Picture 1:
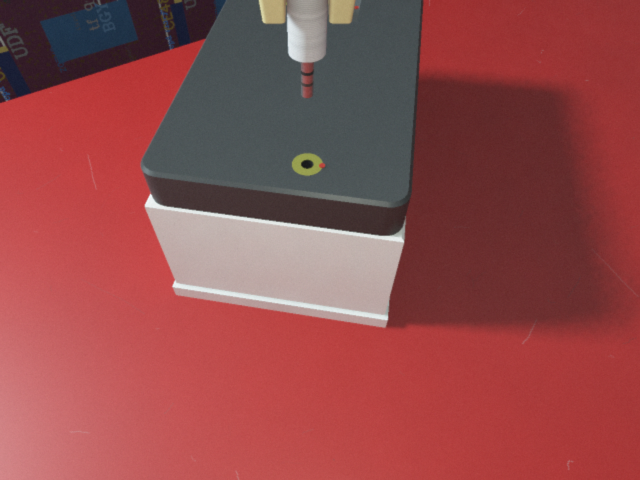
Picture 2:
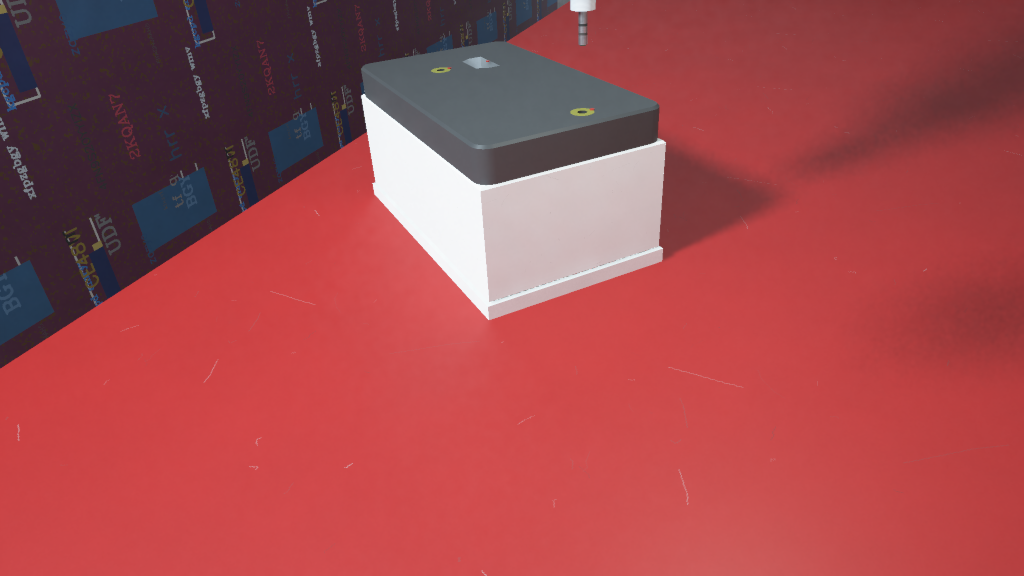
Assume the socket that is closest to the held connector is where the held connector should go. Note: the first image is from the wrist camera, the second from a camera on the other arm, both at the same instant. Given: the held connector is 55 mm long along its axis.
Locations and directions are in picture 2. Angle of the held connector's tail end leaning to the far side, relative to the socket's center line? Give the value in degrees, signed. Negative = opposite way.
0
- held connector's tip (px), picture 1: [307, 95]
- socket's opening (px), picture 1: [307, 164]
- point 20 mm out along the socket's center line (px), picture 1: [307, 116]
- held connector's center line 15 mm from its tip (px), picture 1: [307, 48]
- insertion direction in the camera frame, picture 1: [0.00, 0.60, 0.80]
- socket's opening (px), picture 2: [582, 112]
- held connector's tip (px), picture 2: [582, 45]
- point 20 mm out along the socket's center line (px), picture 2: [582, 64]
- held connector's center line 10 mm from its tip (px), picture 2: [583, 19]
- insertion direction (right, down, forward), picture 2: [0.05, 0.85, 0.53]
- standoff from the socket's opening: 27.7 mm
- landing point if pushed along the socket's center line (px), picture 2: [582, 112]
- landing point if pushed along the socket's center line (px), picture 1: [307, 164]
